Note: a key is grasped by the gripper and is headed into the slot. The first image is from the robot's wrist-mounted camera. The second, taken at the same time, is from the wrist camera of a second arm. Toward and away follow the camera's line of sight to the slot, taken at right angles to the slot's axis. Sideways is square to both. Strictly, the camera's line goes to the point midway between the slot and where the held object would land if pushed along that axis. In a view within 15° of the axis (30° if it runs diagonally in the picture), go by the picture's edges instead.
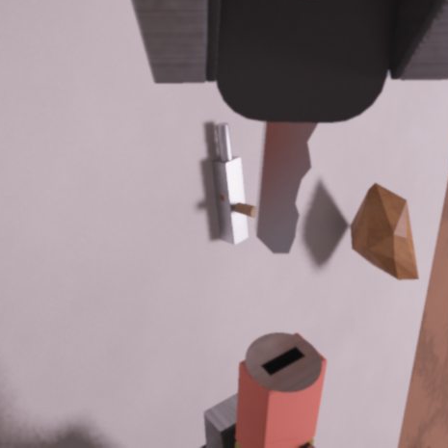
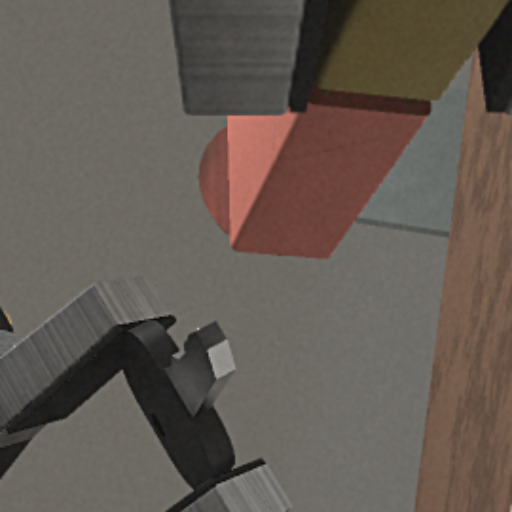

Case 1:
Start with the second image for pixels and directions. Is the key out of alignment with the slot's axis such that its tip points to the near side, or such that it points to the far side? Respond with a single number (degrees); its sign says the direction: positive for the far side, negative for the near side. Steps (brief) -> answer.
Tip at (211, 335)
30 mm back along its center line: (177, 402)
If it were straight, that would be at (165, 418)
The difference has a component of 19.6 px to the far side
At about 6.92 px/mm, that's 19.6 / 6.92 = 2.8 mm
Its back end leans asin(2.8 / 30) = 5° that way, so its tip points to the near side
Answer: -5
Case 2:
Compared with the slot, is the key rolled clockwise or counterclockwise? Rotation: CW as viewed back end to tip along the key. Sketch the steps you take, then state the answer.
Across its tip, its midline runs from (205, 325) to (217, 344)
Matched to the slot, that would run from (211, 324) to (211, 345)
So it's rolled about 31° clockwise
Answer: clockwise
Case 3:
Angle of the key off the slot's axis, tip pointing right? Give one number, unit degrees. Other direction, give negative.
-1
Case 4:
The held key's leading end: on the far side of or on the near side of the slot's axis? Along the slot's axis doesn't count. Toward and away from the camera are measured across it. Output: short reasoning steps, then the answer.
The second image: tip at (211, 335), slot at (277, 183)
The first image: tip at (279, 249), slot at (283, 360)
Let g be the gap along the axis, d the offset away from the second image's camera, and s the offset to the right in the second image
s ≈ 1.4 mm
In the second image it looks 17.9 mm out along the axis: 0.56 g - 0.83 d + 0.01 s = 17.9
In the first image it looks 16.6 mm out along the axis: 0.67 g + 0.7 d + 0.24 s = 16.6
Solving: g = 27.4 mm, d = -3.0 mm
Answer: near side
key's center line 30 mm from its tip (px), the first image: (300, 57)
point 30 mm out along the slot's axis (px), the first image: (296, 229)
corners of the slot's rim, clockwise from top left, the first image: (260, 365), (295, 346), (305, 356), (270, 376)
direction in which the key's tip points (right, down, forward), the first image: [-0.04, 0.89, 0.45]
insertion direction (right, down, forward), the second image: [0.17, -0.38, -0.91]
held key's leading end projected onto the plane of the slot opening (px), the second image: (277, 216)
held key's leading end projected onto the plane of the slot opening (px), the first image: (269, 369)
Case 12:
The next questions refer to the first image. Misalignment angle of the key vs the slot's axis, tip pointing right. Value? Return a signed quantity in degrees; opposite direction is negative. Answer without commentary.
-1
